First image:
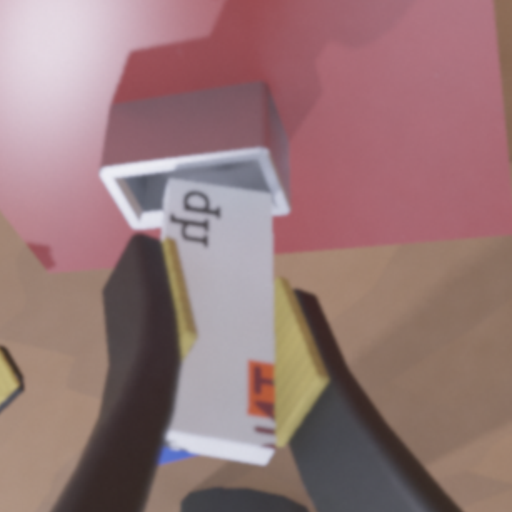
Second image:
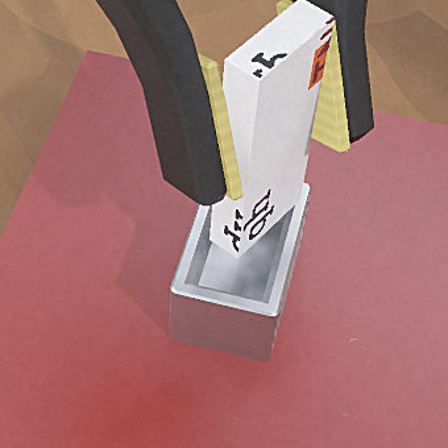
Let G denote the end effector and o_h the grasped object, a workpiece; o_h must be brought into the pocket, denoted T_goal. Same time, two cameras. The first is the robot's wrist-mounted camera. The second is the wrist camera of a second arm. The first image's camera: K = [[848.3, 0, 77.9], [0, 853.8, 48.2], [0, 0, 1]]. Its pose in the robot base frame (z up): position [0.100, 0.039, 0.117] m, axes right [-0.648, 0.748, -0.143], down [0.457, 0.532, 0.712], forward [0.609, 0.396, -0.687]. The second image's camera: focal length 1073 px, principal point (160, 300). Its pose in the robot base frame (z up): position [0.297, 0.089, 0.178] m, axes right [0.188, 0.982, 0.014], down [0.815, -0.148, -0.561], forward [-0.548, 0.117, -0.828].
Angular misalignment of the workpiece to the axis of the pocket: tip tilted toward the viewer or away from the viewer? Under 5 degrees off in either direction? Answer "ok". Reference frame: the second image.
ok
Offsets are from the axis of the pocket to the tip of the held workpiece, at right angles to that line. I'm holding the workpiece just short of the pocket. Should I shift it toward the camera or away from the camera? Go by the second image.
I should shift it toward the camera.
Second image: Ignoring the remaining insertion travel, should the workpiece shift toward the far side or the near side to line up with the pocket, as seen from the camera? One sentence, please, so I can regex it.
It should shift toward the near side.
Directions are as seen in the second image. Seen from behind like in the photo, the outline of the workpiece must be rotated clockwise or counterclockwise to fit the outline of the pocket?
counterclockwise
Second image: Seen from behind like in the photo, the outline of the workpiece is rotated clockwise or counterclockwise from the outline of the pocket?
clockwise
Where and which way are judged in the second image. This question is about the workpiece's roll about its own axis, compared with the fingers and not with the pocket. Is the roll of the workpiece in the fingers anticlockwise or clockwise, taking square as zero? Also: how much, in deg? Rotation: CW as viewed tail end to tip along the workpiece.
Anticlockwise, 19 degrees
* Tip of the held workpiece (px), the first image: (217, 195)
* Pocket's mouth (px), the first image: (194, 193)
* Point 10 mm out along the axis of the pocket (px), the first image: (191, 243)
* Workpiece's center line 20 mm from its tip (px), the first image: (213, 301)
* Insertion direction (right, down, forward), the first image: [0.14, -0.71, 0.69]
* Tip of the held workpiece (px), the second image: (255, 220)
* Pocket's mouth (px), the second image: (243, 234)
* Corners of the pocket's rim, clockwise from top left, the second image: (225, 177), (291, 192), (262, 296), (192, 279)
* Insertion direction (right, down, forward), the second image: [-0.01, 0.56, 0.83]
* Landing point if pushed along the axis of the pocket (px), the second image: (255, 220)
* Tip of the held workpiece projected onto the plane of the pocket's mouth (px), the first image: (217, 194)
